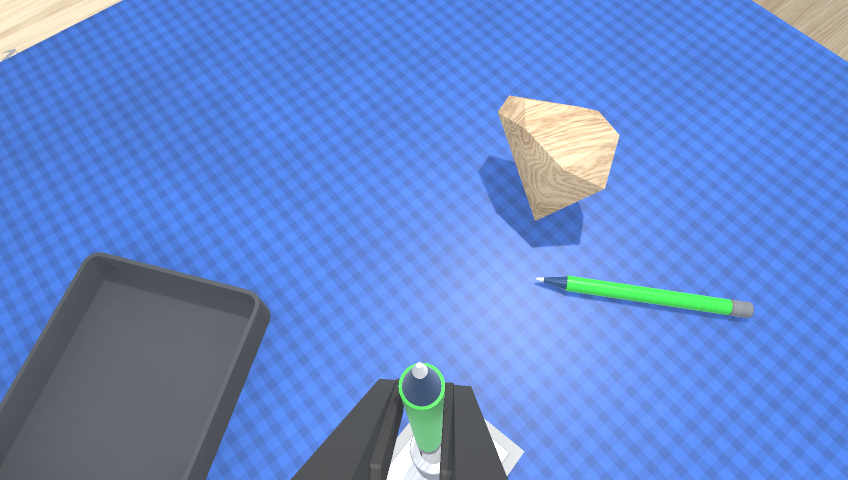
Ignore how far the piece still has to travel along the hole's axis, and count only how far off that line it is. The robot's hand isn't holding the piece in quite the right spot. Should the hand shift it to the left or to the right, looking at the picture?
It should shift it to the right.

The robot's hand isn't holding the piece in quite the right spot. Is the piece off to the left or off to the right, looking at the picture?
It's off to the left.

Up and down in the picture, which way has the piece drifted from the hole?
Up

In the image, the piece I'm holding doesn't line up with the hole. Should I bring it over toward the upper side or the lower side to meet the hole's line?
lower

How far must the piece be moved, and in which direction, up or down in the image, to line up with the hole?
2.4 mm down
